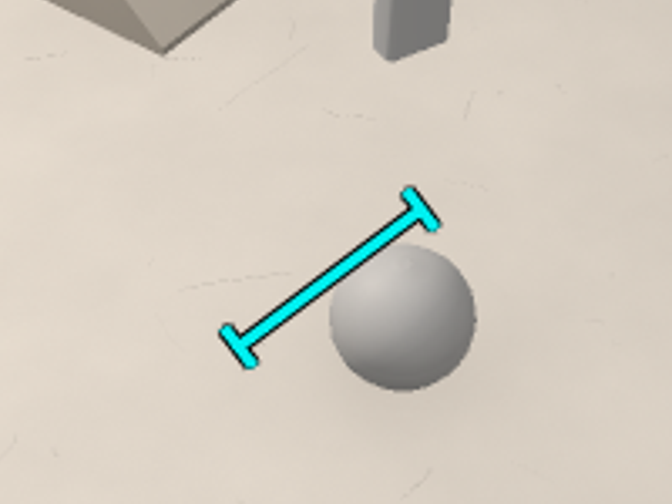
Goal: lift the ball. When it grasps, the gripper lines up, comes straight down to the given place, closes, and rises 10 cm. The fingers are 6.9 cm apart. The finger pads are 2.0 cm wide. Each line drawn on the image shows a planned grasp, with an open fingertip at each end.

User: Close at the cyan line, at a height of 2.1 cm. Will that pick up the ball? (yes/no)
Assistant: no
